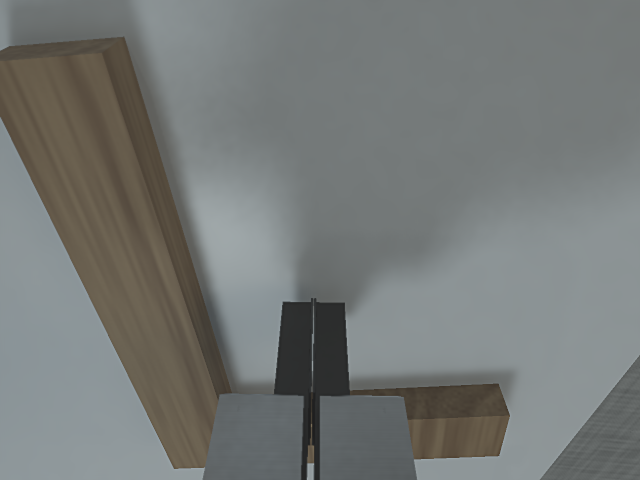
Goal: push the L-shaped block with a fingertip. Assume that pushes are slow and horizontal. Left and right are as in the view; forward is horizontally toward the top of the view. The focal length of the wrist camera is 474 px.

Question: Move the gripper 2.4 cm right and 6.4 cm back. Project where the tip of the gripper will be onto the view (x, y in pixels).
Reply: (380, 447)

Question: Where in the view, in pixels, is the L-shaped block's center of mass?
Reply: (249, 363)

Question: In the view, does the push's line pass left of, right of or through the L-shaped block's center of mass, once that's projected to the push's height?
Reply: Right of it

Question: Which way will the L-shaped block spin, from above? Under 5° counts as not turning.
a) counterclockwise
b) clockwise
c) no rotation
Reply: b

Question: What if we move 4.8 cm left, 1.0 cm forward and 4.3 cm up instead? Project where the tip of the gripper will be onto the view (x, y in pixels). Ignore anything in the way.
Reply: (73, 447)
